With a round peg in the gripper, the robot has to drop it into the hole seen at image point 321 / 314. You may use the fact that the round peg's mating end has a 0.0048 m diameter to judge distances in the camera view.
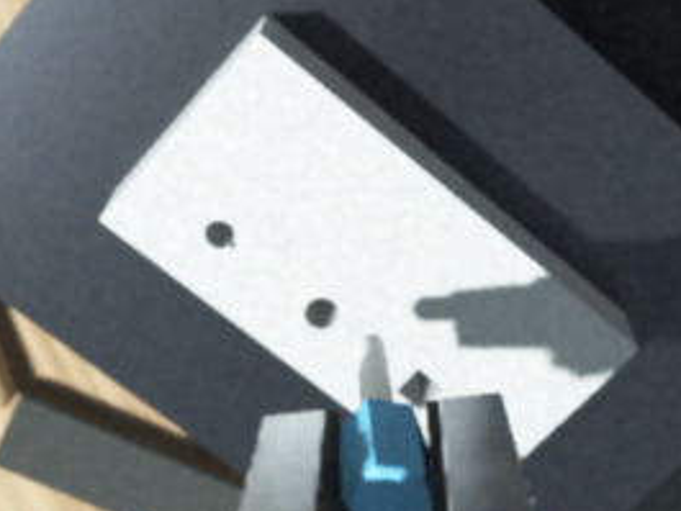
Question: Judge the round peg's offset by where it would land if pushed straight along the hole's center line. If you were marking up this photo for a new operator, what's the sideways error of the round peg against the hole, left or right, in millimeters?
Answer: Right, 7.8 mm
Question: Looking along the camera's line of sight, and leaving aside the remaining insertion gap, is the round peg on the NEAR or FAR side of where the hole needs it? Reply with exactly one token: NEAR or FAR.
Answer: NEAR
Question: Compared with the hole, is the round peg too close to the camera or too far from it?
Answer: Too close
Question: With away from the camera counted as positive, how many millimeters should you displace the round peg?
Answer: 1.4 mm
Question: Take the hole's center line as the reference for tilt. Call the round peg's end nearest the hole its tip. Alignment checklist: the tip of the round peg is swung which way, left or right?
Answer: left
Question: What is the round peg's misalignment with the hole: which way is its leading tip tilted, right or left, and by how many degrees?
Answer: Left, 4 degrees
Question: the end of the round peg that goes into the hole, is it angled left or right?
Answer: left
